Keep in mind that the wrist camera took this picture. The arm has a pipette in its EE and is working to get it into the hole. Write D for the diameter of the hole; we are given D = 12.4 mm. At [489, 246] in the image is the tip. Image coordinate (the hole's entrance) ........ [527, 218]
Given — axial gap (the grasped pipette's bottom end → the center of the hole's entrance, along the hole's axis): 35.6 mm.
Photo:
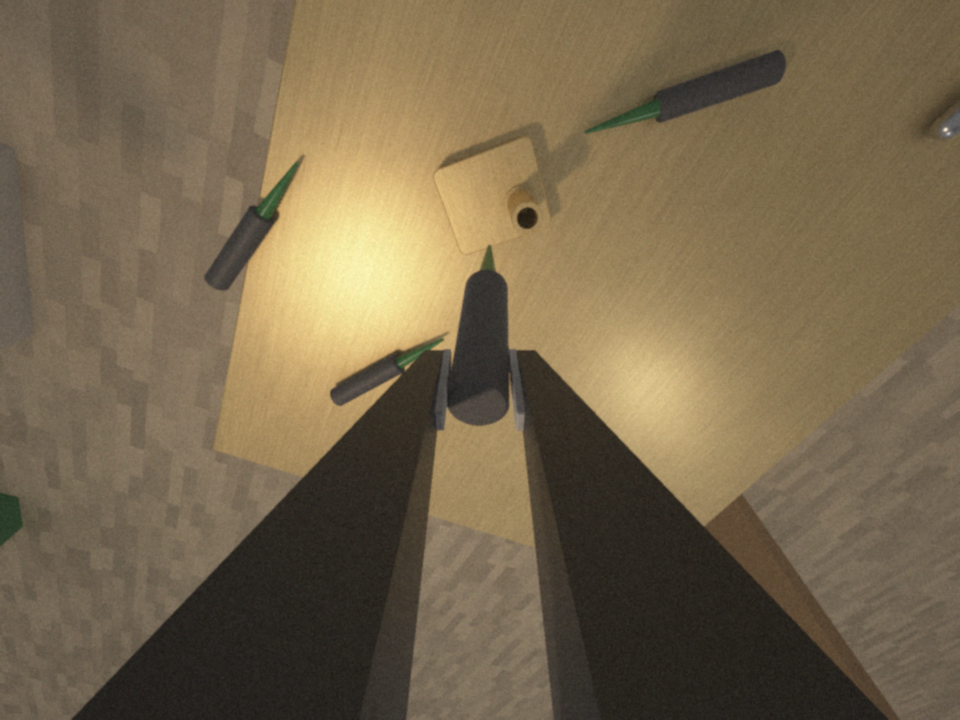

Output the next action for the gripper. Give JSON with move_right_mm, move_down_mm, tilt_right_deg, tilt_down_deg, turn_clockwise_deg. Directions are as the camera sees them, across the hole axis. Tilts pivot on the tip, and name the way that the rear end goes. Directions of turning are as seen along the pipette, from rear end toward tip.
{"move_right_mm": 22.6, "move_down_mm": -6.9, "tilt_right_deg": 3, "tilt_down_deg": -7, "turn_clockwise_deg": 0}
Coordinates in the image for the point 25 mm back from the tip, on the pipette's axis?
[488, 267]
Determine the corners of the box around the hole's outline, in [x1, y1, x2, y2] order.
[516, 207, 538, 229]
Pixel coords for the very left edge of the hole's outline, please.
[516, 218]
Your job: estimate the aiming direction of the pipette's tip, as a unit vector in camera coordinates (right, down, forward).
[0.05, -0.60, 0.80]
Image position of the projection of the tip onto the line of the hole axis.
[534, 233]
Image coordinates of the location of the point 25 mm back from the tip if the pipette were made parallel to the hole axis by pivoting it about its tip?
[490, 261]
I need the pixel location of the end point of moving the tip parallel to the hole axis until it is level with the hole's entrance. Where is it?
[488, 230]
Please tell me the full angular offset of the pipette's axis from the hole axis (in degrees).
7°
